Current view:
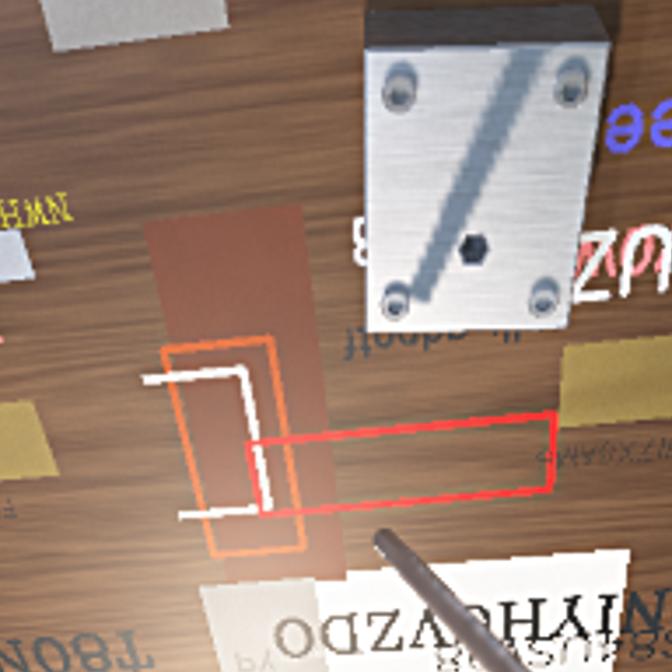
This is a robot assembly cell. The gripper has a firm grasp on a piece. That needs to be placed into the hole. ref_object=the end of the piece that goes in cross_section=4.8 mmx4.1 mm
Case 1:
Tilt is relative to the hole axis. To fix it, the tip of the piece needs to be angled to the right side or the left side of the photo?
It needs to be angled to the right side.
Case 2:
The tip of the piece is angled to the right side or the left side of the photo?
It is angled to the left side.
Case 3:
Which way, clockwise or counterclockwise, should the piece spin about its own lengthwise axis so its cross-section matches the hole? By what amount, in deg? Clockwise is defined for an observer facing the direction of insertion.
Hard to tell from this view: probably between 20° clockwise and 11° counterclockwise. A closer look or another angle would help.
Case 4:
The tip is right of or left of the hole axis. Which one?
Left
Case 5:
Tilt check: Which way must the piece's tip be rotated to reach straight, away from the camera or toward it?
The tip must be rotated 12° toward the camera.
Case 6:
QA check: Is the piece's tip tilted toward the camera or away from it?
The tip is tilted 12° away from the camera.
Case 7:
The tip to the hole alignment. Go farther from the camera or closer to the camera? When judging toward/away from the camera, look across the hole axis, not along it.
Closer
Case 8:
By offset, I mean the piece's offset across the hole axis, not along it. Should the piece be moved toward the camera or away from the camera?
toward the camera
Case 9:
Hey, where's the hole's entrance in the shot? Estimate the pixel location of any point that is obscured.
[474, 250]
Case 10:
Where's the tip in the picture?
[383, 539]
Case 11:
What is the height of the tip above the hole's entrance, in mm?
30.5 mm
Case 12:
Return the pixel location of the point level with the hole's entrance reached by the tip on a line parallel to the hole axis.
[381, 450]
